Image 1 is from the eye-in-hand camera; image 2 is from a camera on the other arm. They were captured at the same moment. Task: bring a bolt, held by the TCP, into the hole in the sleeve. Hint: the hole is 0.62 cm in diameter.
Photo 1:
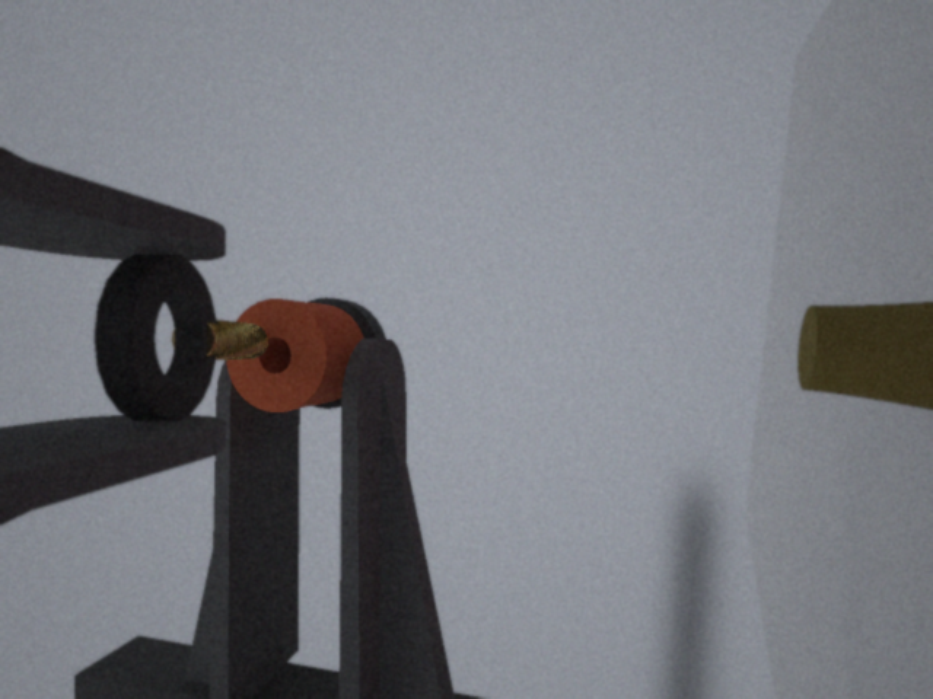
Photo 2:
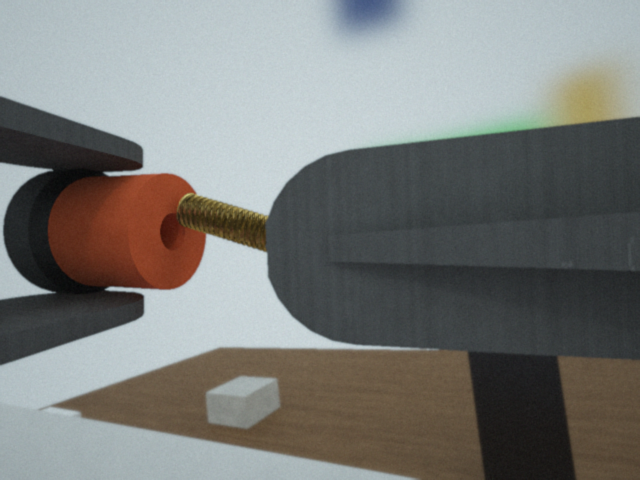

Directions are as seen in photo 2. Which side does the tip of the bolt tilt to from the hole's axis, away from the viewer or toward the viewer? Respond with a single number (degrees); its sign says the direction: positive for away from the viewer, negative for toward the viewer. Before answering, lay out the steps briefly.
Tip at [186, 209]
10 mm back along its center line: [237, 225]
If it were straight, that would be at [239, 208]
The difference has a component of 0.1 px away from the viewer
At about 3.01 px/mm, that's 0.1 / 3.01 = 0.0 mm
Its rear end leans asin(0.0 / 10) = 0° that way
Answer: 0

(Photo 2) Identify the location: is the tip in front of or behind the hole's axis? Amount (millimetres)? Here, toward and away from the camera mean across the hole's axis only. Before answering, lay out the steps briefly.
Photo 2: tip at [186, 209], hole at [173, 231]
Photo 1: tip at [251, 341], hole at [274, 355]
Let g be the gap along the axis, d the offset away from photo 2's camera, and s the offset downward in photo 2
s ≈ -3.7 mm
In photo 2 it looks 2.1 mm out along the axis: 0.79 g + 0.62 d + 0.02 s = 2.1
In photo 1 it looks -2.6 mm across the axis (down is positive): -1.0 d + 0.02 s = -2.6
Solving: g = 0.8 mm, d = 2.5 mm
Answer: Behind, 2.5 mm

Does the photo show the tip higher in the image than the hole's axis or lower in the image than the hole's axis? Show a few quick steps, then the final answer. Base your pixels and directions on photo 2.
Tip at [186, 209], hole at [173, 231]
Gap along the axis ≈ 0.9 mm
Pushed straight in, it lands at [182, 209]
Its miss has a component of 22.3 px toward the top of the picture
Scale that way ≈ 5.96 px/mm
Offset = 22.3 / 5.96 = 3.7 mm
Answer: Higher
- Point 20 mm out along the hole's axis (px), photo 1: [183, 359]
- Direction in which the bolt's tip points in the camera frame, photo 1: [-0.02, 0.00, 1.00]
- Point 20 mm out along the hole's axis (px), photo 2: [286, 232]
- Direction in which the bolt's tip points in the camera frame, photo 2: [-0.93, -0.28, 0.25]
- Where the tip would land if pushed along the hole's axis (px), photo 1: [254, 341]

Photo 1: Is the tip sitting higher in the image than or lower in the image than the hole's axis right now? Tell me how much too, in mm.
Higher, 2.5 mm

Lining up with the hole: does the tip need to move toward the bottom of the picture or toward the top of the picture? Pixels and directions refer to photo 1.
Down
